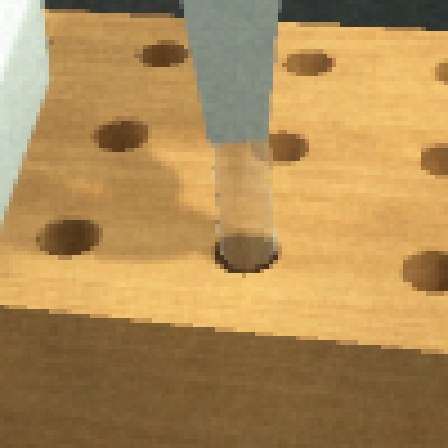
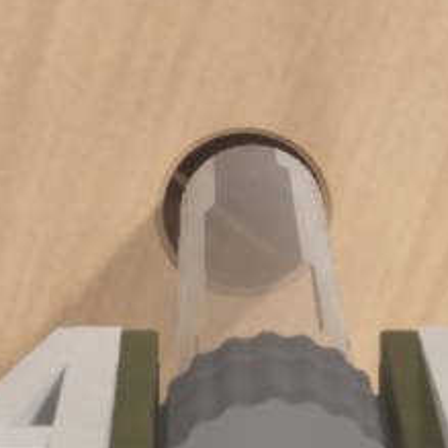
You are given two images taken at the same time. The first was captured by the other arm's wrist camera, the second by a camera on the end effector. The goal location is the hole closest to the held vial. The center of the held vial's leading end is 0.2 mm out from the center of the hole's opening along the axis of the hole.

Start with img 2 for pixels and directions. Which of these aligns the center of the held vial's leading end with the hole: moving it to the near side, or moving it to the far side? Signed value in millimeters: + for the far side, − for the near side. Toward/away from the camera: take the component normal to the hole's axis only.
0.3
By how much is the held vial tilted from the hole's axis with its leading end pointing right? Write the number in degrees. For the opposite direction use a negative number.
0
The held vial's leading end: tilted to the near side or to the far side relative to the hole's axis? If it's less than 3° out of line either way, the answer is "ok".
ok
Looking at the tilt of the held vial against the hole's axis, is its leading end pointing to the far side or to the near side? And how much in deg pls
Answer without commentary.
0°
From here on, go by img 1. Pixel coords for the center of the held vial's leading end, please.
[248, 252]
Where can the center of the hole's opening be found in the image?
[246, 251]
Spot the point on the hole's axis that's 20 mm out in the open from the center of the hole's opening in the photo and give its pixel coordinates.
[240, 171]
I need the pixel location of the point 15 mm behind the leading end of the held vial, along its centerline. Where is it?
[243, 193]
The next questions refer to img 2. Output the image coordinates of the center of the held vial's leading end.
[251, 211]
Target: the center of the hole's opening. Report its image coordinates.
[243, 214]
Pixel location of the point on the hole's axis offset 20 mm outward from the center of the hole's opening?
[247, 303]
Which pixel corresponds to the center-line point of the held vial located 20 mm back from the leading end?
[259, 300]
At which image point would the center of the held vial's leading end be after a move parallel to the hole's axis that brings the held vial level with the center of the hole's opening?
[251, 210]
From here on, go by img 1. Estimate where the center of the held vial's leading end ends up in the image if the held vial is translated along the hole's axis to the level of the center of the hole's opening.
[248, 253]
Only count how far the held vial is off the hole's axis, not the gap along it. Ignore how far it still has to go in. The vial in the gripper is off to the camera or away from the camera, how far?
To the camera, 0.6 mm.
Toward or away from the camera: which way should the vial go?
Away from the camera
